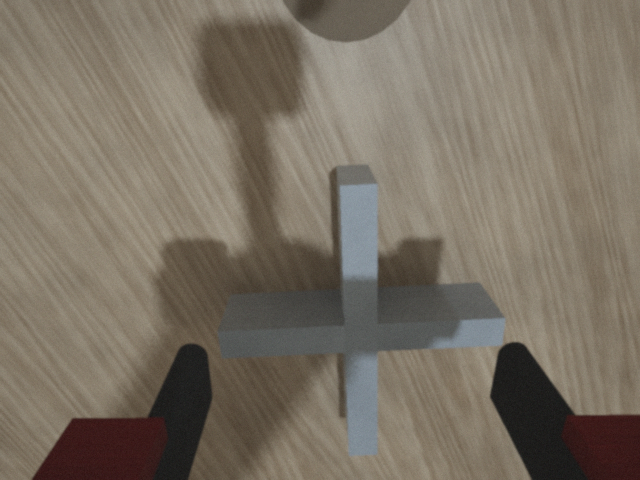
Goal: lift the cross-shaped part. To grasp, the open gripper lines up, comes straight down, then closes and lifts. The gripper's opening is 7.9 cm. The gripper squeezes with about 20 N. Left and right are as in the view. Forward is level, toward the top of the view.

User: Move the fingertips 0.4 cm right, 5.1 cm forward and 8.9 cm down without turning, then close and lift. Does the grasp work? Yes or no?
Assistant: No

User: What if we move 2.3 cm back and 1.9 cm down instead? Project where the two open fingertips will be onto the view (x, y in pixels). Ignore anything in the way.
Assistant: [229, 389] and [461, 388]

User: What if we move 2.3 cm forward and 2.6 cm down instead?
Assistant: [222, 258] and [472, 258]

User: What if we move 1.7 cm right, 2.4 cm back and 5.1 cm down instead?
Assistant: [285, 337] and [479, 336]

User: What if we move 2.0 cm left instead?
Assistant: [138, 374] and [421, 372]
